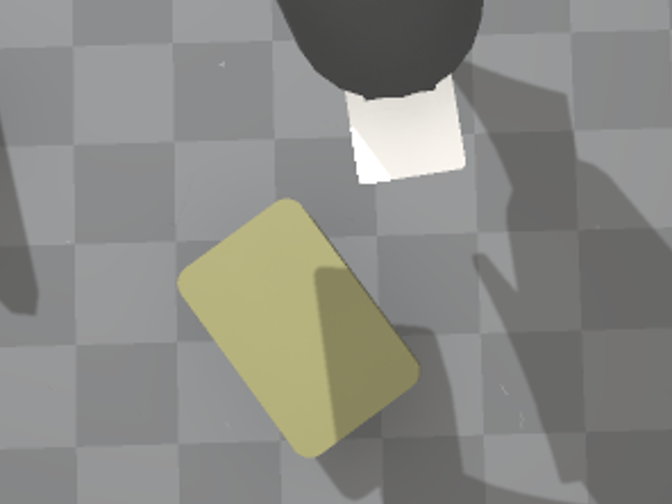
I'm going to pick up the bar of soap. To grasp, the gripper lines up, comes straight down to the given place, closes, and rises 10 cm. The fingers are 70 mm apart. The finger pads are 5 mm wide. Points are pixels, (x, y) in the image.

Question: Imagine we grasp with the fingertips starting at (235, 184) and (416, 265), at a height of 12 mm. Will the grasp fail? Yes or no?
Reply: Yes
